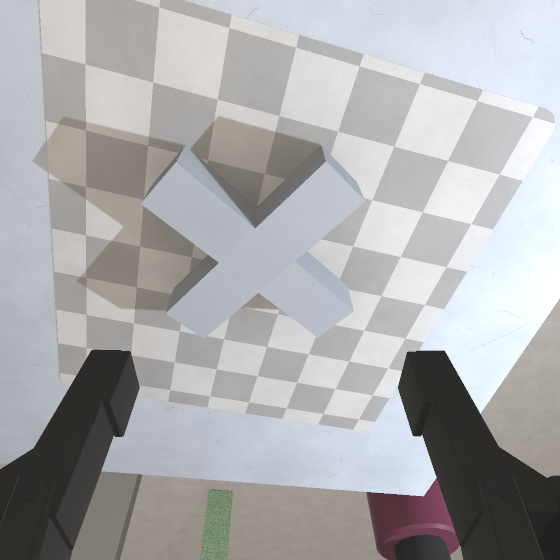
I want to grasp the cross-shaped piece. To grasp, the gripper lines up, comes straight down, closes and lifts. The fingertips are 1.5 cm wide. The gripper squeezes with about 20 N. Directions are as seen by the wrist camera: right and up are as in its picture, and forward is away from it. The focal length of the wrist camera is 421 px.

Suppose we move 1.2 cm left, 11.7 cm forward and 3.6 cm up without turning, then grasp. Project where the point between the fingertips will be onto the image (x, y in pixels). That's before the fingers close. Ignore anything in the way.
(254, 260)

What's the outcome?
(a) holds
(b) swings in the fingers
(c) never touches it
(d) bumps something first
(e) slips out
a
